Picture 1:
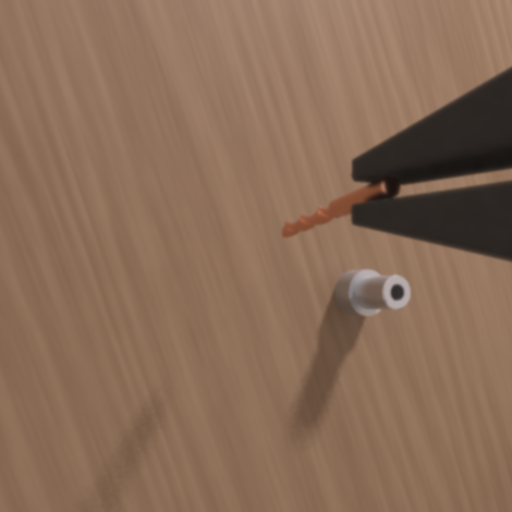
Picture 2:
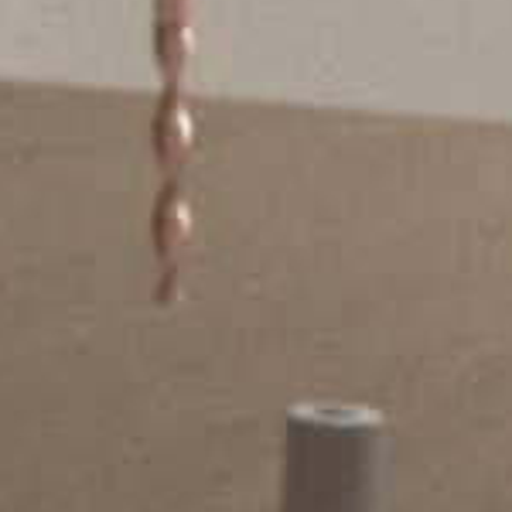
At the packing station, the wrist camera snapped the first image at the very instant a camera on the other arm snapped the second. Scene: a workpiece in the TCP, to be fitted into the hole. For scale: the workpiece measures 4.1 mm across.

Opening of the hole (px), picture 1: (397, 292)
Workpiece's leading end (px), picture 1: (285, 229)
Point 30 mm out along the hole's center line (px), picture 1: (469, 292)
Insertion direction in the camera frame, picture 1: [-0.55, 0.03, 0.84]
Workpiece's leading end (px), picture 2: (168, 301)
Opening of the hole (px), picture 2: (335, 412)
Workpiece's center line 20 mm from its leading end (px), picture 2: (170, 121)
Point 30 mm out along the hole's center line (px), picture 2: (354, 106)
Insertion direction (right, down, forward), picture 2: [-0.06, 0.97, 0.23]
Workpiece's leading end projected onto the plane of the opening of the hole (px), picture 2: (166, 344)
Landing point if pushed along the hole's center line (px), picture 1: (277, 231)
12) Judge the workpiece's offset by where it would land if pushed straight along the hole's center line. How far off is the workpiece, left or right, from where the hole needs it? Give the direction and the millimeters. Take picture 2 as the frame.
18 mm left
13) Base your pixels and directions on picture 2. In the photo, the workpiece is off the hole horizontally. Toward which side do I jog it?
The right side
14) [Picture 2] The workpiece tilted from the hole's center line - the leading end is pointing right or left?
Right
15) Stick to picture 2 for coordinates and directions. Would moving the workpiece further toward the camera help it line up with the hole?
Yes
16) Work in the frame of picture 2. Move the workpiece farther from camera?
No
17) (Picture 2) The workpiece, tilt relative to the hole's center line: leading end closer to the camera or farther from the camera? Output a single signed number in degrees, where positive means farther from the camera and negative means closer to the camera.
-8
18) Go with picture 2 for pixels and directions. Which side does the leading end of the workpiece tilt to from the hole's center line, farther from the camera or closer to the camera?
Closer
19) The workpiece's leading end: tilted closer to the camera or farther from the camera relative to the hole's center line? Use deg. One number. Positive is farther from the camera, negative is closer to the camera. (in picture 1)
6
